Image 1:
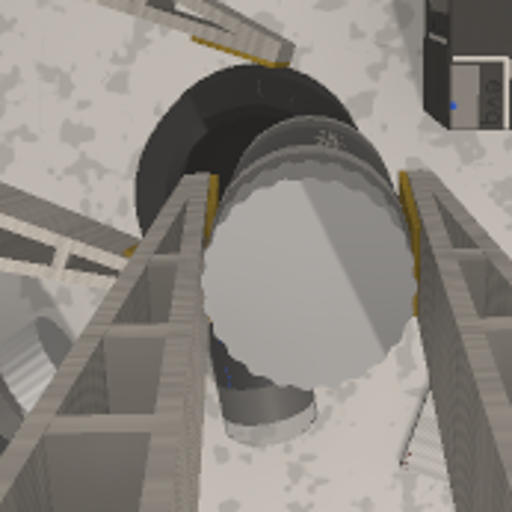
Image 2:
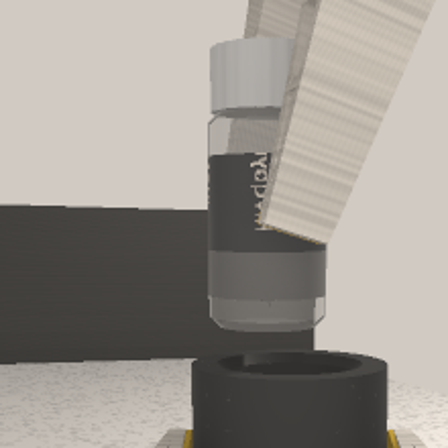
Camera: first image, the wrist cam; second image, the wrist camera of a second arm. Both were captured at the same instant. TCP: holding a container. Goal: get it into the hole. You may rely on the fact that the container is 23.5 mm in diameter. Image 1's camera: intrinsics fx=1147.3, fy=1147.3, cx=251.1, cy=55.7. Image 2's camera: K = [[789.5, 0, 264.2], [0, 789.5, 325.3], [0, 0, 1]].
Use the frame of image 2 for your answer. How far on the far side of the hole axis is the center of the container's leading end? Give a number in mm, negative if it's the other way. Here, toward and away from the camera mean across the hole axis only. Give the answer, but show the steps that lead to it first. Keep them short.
Leading end at (267, 324), hole at (289, 362)
Gap along the axis ≈ 6.6 mm
Pushed straight in, it lands at (267, 356)
Its miss has a component of 5.7 px further from the camera
Scale that way ≈ 0.75 px/mm
Offset = 5.7 / 0.75 = 7.6 mm
So: +7.6
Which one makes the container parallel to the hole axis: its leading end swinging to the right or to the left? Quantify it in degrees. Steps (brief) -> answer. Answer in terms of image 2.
Leading end at (267, 324)
50 mm back along its center line: (267, 69)
If it were straight, that would be at (267, 71)
The difference has a component of 0.6 px to the right
At about 5.13 px/mm, that's 0.6 / 5.13 = 0.1 mm
Its back end leans asin(0.1 / 50) = 0° that way
So: 0°
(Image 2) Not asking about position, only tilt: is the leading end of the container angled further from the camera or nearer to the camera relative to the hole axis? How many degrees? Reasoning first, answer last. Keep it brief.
If it were straight, the container would be seen about 84° from end-on
It's seen about 82° from end-on
Its back end leans 84 - 82 = 2° nearer to the camera, so its leading end points further from the camera
So: 2° further
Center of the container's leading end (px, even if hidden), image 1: (311, 192)
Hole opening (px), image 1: (255, 195)
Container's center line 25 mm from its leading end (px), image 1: (310, 226)
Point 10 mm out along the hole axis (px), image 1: (254, 208)
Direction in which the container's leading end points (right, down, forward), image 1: [0.06, -0.06, 1.00]
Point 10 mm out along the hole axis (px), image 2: (289, 311)
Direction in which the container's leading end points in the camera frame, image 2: [0.00, 0.99, 0.14]
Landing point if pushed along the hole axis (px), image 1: (310, 184)
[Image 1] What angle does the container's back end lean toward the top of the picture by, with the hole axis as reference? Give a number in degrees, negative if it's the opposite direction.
+1
